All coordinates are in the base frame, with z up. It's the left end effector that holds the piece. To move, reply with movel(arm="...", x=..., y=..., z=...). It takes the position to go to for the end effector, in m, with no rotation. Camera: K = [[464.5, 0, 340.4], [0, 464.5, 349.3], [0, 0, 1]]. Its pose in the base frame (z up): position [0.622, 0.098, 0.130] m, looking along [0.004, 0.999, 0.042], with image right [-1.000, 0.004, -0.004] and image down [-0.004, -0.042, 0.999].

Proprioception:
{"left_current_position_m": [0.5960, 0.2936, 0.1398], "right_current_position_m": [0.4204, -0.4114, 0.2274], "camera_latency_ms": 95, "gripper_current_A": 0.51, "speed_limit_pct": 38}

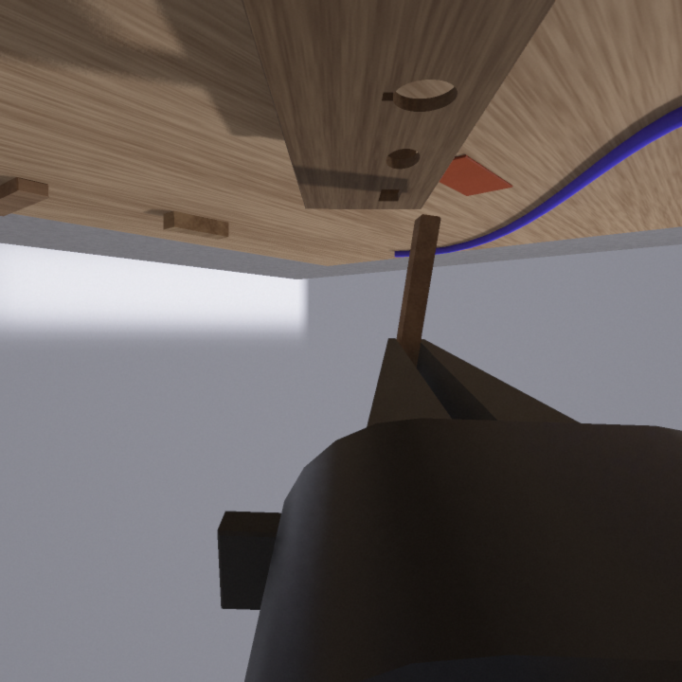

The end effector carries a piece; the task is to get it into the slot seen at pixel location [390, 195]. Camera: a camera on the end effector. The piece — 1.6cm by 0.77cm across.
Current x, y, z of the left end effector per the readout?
[0.5960, 0.2936, 0.1398]
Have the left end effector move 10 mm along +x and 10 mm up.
movel(arm="left", x=0.6060, y=0.2936, z=0.1498)
